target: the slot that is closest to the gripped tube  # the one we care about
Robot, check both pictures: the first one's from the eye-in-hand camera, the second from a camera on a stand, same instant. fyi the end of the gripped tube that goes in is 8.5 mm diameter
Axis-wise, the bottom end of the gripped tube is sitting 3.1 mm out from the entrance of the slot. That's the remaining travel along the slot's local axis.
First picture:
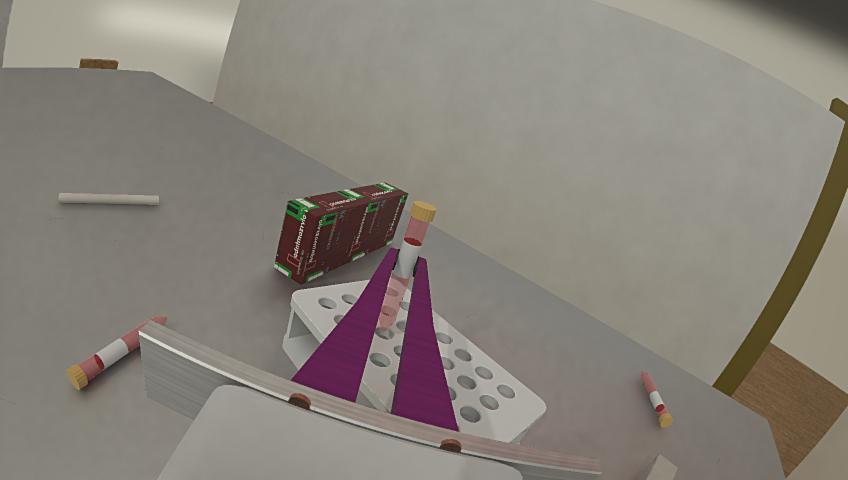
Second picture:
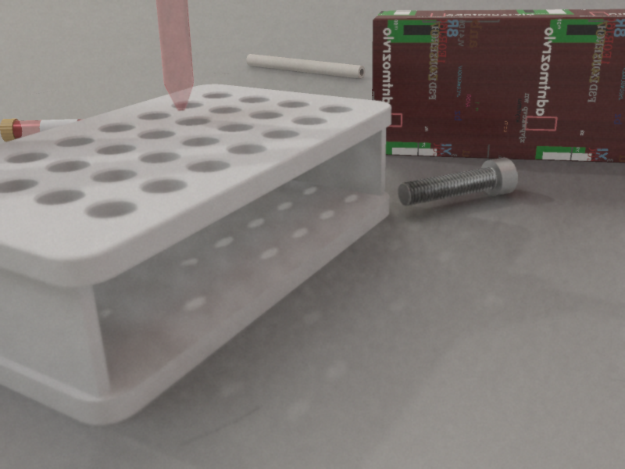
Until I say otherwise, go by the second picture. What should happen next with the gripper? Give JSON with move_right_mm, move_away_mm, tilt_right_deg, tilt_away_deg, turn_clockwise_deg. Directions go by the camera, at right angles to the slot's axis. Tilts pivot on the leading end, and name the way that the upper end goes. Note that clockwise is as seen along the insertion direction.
{"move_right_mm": 3.3, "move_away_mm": -1.3, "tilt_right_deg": -1, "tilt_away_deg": -1, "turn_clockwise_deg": 0}
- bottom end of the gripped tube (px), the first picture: (383, 330)
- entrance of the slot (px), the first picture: (384, 332)
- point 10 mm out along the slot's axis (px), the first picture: (390, 317)
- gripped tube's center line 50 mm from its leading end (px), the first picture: (412, 241)
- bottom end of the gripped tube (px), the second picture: (181, 110)
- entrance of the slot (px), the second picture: (193, 120)
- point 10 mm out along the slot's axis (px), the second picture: (190, 86)
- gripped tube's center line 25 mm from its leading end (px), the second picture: (173, 20)
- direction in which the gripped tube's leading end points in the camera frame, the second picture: [0.01, 0.92, 0.38]
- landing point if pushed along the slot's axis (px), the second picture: (182, 120)
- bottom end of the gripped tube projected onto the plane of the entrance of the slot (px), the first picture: (381, 335)
